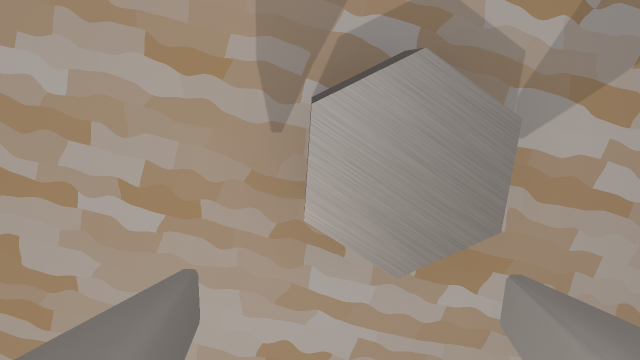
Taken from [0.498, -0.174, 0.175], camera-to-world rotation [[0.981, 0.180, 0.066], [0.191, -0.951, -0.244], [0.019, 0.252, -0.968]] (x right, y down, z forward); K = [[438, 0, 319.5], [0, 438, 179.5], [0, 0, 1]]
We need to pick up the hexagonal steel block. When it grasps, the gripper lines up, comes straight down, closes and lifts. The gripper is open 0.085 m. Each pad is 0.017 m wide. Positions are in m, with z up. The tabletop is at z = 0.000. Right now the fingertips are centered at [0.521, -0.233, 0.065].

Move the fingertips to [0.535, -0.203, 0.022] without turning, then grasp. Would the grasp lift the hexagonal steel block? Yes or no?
Yes

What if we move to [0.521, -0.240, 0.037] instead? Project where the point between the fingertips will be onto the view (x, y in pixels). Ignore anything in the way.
[341, 273]

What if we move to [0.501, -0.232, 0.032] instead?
[290, 237]

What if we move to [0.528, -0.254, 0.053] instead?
[358, 338]

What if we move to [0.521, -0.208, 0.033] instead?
[359, 181]

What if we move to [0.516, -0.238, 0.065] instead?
[334, 312]

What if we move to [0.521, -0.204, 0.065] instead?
[376, 198]
